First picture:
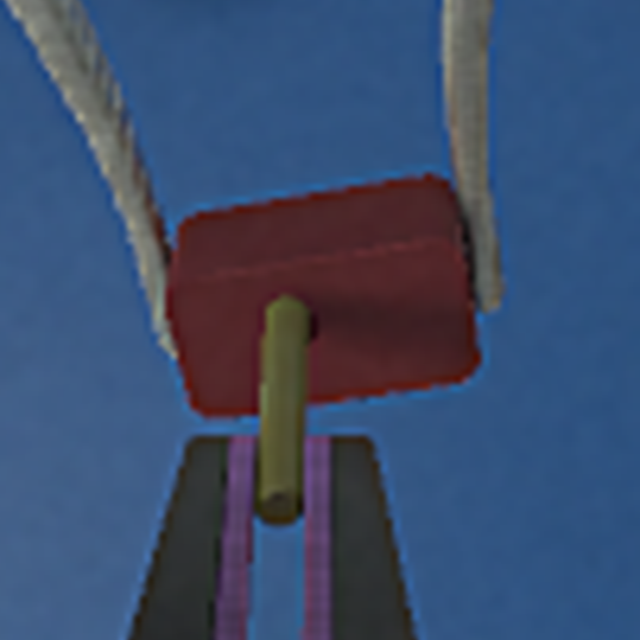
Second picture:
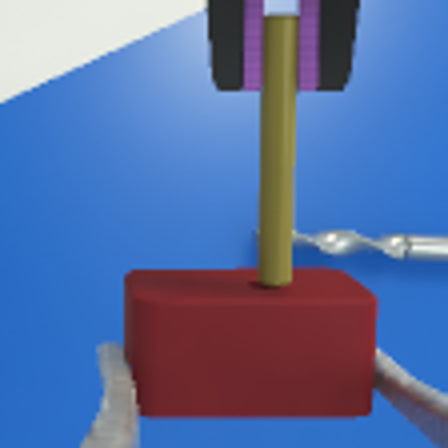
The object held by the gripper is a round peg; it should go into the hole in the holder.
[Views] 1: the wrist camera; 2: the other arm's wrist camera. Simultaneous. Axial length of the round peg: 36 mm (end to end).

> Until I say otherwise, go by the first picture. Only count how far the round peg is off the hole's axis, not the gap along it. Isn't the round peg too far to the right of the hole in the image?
No
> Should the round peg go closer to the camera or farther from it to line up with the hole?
Farther
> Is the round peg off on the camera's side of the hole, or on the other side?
the camera's side
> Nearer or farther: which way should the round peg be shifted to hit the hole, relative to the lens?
Farther
